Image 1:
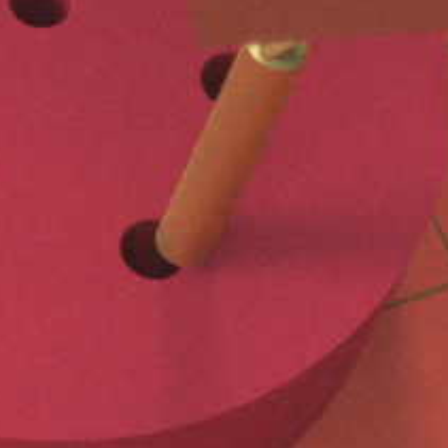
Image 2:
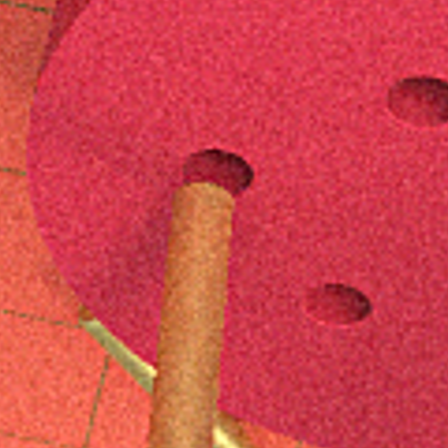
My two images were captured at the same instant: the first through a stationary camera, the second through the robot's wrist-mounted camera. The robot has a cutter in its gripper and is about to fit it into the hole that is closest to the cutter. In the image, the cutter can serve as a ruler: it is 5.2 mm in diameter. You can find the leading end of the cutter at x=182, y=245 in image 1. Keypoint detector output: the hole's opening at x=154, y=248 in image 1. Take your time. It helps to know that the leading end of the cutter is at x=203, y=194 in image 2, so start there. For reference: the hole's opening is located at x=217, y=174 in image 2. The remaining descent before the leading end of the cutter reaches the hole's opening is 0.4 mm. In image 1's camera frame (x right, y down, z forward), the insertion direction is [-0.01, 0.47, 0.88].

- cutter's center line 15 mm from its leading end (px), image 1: x=225, y=154
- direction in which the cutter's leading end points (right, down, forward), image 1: [-0.12, 0.54, 0.83]
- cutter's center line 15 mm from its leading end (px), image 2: x=188, y=353
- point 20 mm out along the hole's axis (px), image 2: x=192, y=373
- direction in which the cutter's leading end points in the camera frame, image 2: [0.11, -0.73, 0.68]
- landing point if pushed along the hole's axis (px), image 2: x=204, y=190
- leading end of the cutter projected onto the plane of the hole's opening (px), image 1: x=181, y=247
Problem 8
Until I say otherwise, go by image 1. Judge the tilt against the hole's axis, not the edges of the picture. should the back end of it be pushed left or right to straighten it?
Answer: left
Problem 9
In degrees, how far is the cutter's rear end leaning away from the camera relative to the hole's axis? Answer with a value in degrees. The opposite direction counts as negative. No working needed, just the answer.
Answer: 7
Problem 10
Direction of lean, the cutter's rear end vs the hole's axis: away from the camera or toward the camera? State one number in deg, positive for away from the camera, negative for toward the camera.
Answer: 7
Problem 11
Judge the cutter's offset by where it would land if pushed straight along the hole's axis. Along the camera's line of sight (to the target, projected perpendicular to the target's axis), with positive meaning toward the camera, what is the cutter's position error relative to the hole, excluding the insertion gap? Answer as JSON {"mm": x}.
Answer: {"mm": -0.9}
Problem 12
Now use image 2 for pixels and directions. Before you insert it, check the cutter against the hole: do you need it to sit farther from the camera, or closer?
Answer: Closer
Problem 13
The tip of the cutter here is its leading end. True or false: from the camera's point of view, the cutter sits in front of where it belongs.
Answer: False
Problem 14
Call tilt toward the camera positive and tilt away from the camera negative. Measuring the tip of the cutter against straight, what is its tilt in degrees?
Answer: +8°
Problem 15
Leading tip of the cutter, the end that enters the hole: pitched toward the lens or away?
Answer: Toward the lens
